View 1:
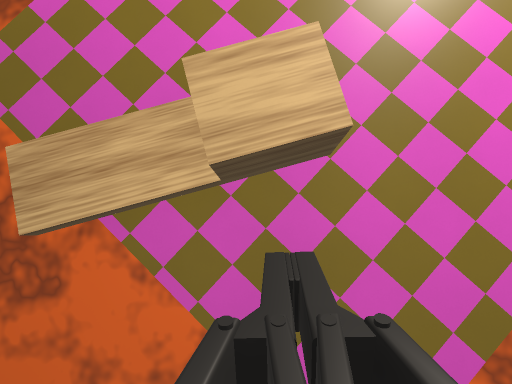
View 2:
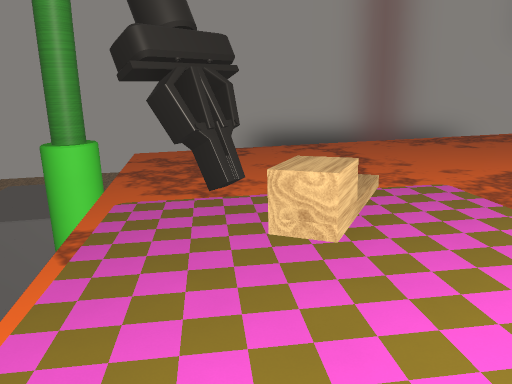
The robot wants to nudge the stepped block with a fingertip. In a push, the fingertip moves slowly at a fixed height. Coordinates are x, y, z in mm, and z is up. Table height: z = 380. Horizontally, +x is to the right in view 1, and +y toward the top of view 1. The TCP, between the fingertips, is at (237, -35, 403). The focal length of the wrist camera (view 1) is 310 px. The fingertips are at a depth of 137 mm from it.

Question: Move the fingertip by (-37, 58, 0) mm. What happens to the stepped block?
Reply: It slides, and turns clockwise by about 15° (seen from above).

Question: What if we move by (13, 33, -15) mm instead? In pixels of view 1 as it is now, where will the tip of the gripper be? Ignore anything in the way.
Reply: (312, 205)

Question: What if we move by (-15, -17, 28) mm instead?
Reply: (252, 337)

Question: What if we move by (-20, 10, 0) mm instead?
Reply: (244, 253)

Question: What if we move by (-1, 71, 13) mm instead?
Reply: (287, 110)

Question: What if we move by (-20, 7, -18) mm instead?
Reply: (247, 258)

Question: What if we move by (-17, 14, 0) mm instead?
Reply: (250, 244)

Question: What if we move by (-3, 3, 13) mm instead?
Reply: (285, 272)
